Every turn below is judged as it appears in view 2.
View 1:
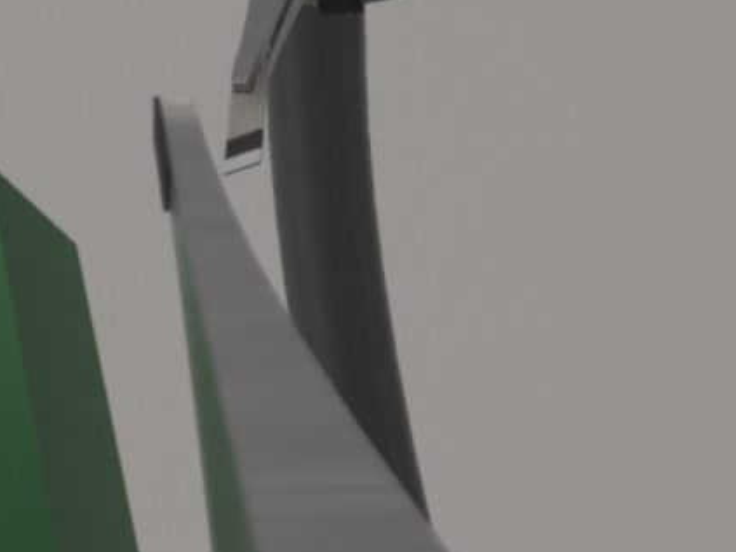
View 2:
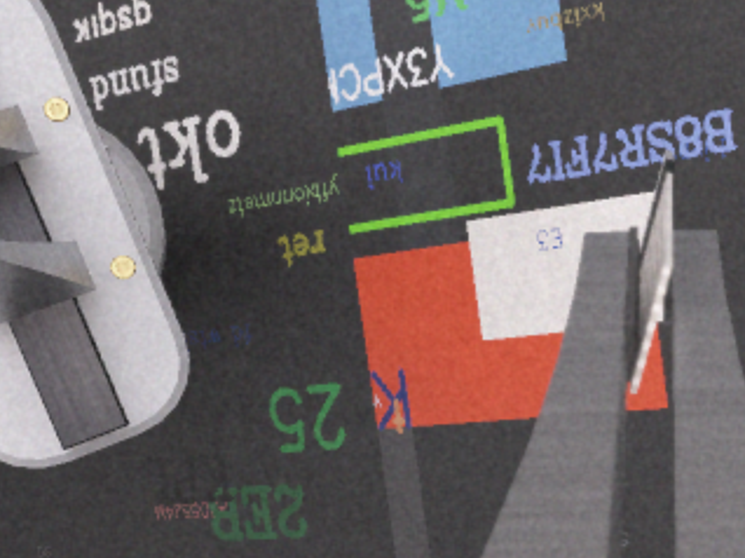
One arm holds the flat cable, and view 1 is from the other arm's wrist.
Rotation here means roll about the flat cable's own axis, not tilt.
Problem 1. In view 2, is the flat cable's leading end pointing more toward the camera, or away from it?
away

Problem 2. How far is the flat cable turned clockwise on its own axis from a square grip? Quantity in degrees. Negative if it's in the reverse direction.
16

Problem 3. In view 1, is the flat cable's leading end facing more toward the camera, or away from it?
toward

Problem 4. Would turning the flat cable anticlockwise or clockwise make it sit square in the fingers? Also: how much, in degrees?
16 degrees anticlockwise
